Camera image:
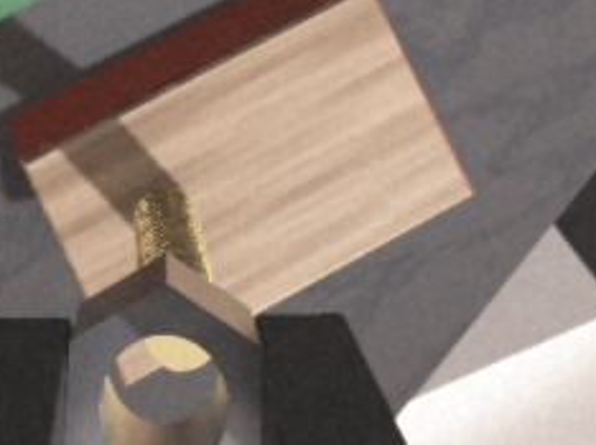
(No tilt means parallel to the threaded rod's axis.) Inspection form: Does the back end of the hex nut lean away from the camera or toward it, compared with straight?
The back end leans 7° toward the camera.
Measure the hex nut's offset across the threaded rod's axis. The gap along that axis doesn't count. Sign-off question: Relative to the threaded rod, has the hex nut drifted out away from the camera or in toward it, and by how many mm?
In toward the camera, 8.4 mm
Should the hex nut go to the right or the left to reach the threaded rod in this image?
The right
